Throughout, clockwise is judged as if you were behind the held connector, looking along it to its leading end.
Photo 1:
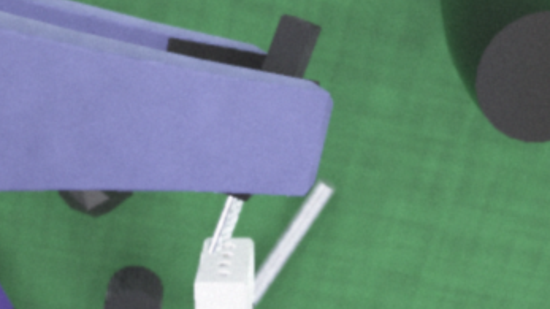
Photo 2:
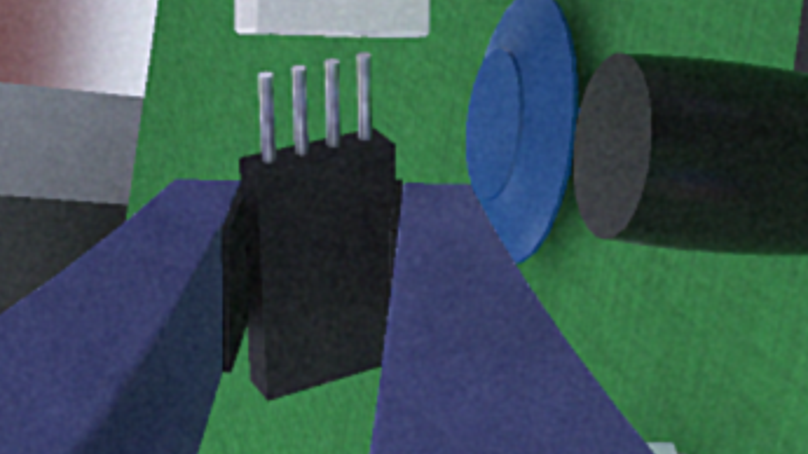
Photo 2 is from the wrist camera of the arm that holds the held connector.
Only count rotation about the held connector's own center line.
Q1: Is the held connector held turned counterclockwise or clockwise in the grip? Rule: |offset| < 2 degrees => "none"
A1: clockwise
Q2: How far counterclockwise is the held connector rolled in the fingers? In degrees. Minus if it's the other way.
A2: -30
